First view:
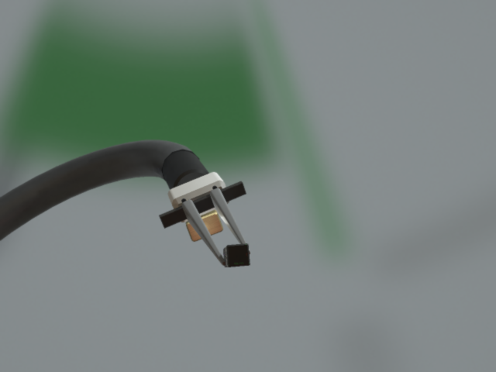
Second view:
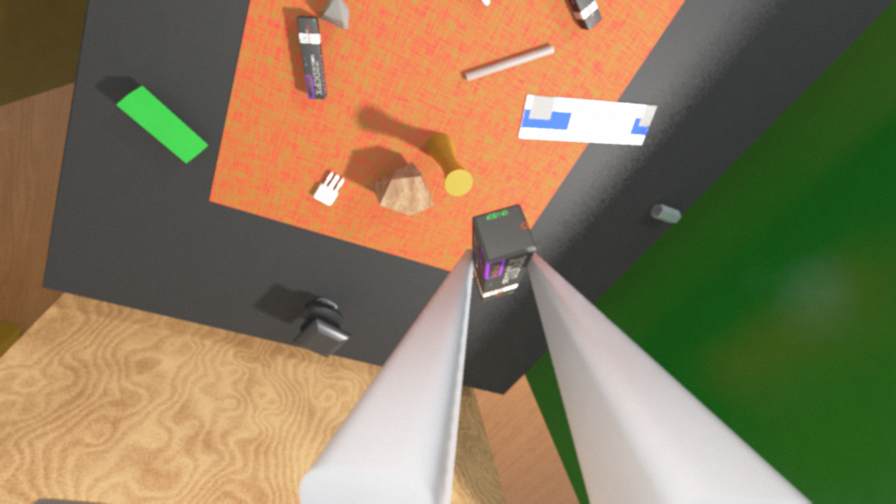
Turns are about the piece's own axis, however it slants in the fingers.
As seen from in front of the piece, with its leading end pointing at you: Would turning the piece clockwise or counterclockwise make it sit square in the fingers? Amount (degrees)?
Counterclockwise, 19 deg
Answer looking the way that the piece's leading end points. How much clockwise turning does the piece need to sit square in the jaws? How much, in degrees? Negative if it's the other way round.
19
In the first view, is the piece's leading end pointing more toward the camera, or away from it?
Toward
